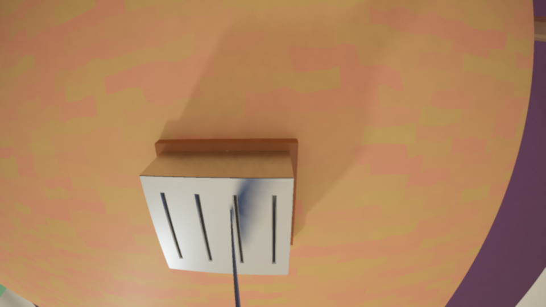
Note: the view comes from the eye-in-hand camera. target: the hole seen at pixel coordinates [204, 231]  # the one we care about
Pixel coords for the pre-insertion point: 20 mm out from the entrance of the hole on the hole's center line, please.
[196, 254]
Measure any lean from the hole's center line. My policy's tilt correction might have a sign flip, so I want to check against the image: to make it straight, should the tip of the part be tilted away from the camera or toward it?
The tip should be tilted toward the camera.
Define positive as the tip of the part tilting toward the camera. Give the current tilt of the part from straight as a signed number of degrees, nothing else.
-21
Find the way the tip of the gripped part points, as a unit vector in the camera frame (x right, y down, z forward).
[-0.18, -0.07, 0.98]
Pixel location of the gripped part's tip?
[234, 251]
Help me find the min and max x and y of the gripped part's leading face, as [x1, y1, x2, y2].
[230, 211, 238, 285]
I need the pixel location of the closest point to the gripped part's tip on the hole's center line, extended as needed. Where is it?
[200, 241]
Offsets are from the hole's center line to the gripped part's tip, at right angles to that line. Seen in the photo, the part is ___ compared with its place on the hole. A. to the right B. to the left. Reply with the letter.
A
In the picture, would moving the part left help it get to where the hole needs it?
Yes
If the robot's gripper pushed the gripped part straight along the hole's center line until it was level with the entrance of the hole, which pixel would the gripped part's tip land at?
[236, 241]
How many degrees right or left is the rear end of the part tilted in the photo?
4° right.
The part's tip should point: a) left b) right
b
